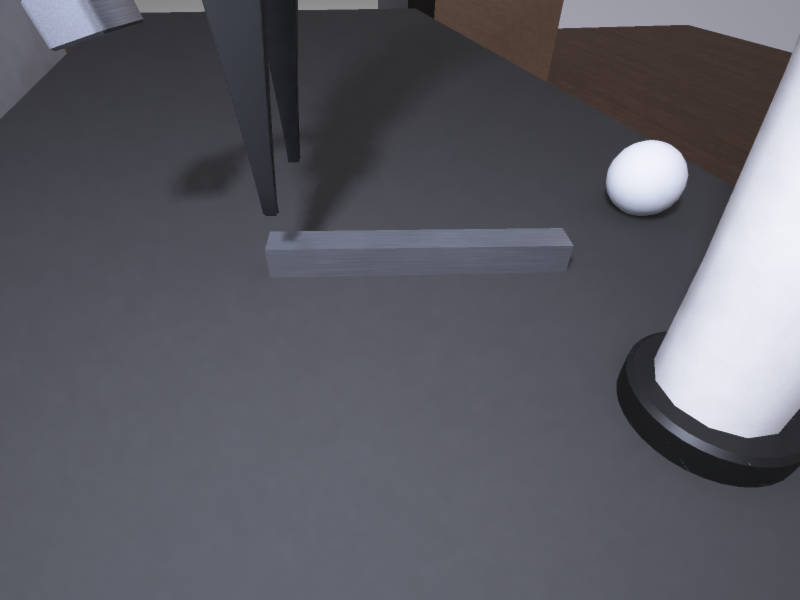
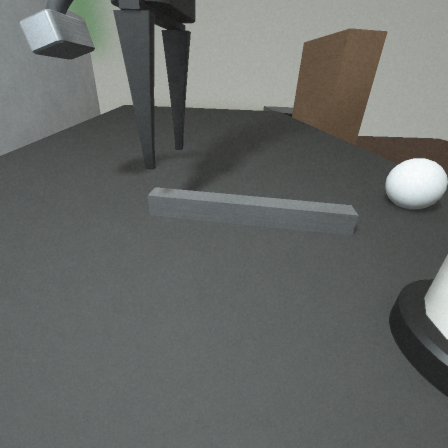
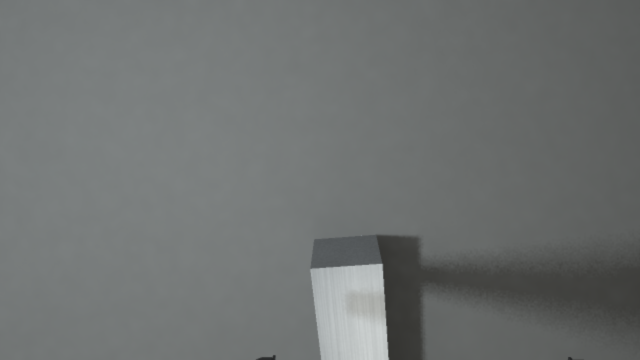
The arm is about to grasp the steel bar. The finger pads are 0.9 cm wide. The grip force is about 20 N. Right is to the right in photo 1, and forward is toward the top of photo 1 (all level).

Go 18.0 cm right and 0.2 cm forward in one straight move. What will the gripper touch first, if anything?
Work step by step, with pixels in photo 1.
Path of the gripper's tip: (283, 185) to (542, 190)
Height above the table: 5.7 cm to 5.7 cm
Nothing is in the way.
Answer: Nothing
